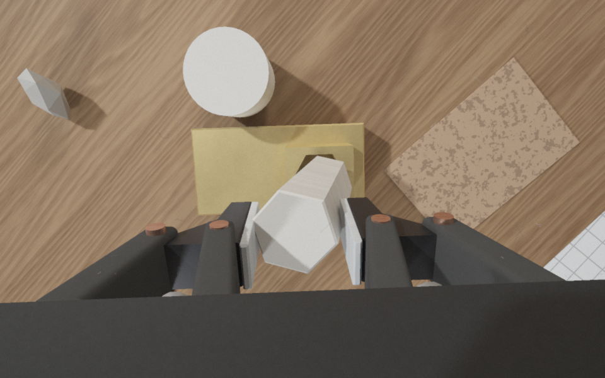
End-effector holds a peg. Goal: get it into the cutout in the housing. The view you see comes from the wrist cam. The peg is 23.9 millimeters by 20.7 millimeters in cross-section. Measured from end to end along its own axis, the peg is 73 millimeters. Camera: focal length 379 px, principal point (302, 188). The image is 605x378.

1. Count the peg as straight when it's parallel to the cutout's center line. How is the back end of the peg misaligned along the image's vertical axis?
Tilted down
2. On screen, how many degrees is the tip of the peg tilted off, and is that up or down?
2°, up
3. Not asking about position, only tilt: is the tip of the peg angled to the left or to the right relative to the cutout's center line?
right
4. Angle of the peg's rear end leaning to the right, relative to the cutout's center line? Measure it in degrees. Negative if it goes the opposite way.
-10
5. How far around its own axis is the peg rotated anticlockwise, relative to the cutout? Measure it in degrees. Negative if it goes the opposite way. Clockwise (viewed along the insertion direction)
-13
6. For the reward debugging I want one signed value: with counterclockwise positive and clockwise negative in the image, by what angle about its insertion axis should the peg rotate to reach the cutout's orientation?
13°
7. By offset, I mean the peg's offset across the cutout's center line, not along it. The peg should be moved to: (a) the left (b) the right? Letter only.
a
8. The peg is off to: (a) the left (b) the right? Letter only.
b
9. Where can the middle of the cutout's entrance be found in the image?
(319, 177)
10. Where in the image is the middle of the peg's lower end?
(325, 181)
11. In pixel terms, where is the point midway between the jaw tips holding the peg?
(299, 218)
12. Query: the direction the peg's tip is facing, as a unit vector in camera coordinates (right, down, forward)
[0.18, -0.20, 0.96]
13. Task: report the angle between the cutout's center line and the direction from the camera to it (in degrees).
8°
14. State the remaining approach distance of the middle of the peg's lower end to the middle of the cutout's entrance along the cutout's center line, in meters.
Hard to tell from nearly end-on: roughly 0.0000 to 0.0150 m. A side view would help.
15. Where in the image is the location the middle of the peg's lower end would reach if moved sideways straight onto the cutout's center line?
(320, 180)
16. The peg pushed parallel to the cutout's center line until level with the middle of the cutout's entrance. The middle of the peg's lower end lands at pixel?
(324, 178)
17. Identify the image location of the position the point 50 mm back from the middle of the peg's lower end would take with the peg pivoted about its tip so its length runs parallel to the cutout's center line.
(334, 204)
